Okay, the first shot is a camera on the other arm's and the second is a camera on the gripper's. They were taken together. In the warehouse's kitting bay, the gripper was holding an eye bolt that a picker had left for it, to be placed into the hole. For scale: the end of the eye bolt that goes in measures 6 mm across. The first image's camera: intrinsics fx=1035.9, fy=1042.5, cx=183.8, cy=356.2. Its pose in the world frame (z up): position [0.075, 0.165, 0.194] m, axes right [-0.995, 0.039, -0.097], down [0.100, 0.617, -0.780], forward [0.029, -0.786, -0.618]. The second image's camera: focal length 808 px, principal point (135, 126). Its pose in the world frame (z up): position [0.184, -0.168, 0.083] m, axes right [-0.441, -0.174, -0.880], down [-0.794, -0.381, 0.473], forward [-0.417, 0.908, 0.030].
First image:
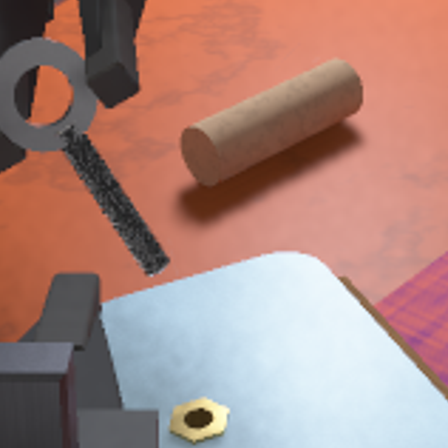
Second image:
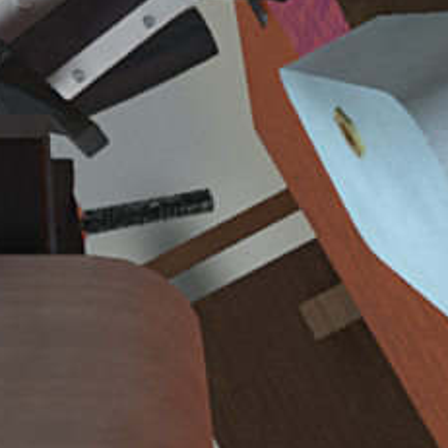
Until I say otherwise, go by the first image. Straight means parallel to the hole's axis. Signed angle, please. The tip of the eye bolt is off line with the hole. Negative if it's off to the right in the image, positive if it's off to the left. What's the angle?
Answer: -24.8°
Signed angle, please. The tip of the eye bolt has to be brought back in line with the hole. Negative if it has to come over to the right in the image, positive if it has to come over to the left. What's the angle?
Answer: 24.8°
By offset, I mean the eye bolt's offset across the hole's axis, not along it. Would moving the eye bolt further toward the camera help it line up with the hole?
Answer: Yes
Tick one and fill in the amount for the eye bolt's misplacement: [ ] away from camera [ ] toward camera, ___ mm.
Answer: Away from camera, 5 mm
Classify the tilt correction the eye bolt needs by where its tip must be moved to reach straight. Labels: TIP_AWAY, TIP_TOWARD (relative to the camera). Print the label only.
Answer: TIP_AWAY
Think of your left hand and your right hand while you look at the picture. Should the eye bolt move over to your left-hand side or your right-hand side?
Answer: It should move over to the right-hand side.
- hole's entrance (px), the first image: (198, 418)
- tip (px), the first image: (158, 268)
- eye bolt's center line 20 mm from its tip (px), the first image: (102, 185)
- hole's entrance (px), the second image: (347, 134)
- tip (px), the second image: (210, 200)
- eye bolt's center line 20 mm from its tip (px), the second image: (128, 215)
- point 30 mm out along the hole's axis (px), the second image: (235, 193)
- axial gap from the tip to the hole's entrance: 36 mm
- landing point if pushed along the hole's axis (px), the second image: (348, 126)
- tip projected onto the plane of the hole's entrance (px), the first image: (176, 406)
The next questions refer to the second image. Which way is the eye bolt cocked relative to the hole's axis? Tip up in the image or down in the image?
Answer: down
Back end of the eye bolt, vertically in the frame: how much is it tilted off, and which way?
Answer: 16.4°, up
